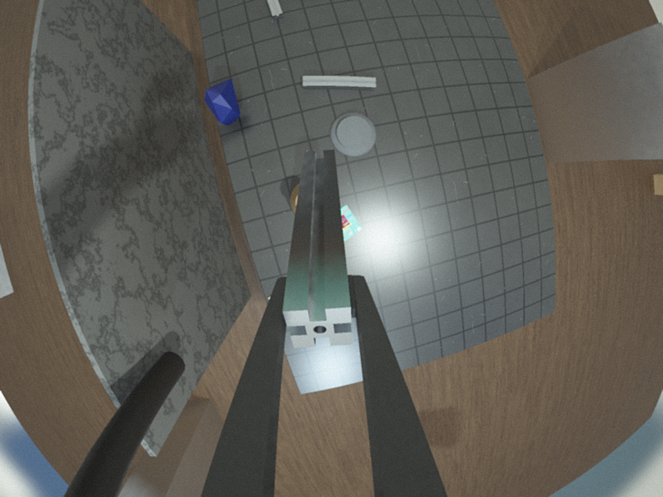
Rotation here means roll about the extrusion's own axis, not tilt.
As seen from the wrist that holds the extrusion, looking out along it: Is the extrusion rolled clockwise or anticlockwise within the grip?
anticlockwise
